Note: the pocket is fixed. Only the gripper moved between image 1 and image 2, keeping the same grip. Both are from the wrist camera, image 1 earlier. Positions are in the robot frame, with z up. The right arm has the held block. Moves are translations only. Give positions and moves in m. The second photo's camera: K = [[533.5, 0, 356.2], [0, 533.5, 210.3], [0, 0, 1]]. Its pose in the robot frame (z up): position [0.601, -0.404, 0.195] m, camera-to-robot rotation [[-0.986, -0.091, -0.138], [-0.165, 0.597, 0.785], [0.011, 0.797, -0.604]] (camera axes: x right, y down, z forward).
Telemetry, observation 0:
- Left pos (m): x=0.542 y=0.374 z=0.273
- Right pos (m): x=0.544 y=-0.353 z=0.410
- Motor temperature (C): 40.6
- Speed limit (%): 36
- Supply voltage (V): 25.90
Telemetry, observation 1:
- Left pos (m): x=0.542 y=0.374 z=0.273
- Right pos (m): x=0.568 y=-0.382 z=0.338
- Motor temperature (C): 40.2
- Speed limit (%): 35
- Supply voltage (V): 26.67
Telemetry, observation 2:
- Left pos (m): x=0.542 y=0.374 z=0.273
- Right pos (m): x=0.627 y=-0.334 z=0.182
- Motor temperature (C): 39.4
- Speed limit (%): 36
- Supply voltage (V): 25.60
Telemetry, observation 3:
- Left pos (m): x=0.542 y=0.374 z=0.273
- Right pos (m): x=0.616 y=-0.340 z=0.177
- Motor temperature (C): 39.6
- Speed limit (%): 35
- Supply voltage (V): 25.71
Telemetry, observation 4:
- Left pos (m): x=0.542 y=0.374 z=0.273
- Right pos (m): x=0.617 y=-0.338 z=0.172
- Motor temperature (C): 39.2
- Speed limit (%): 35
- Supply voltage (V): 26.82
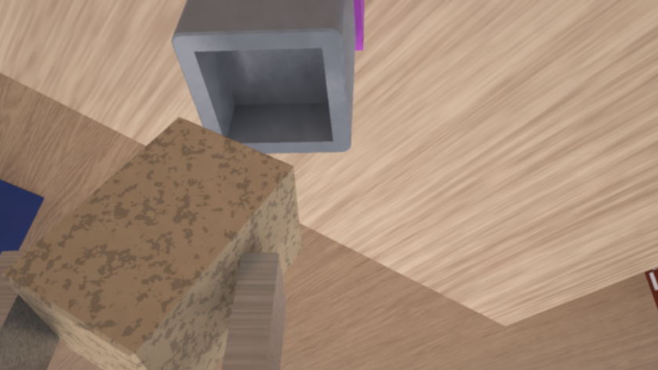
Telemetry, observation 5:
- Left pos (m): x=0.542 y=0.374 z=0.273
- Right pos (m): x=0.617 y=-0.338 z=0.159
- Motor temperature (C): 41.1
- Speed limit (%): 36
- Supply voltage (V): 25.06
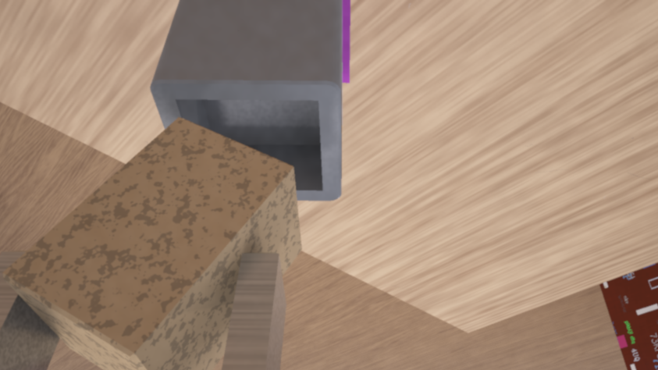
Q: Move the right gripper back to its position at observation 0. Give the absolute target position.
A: x=0.544 y=-0.353 z=0.410
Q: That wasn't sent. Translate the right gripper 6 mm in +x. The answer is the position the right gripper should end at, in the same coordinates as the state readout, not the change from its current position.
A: x=0.623 y=-0.338 z=0.159
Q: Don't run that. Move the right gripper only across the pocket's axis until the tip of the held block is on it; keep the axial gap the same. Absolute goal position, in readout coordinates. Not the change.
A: x=0.616 y=-0.335 z=0.159
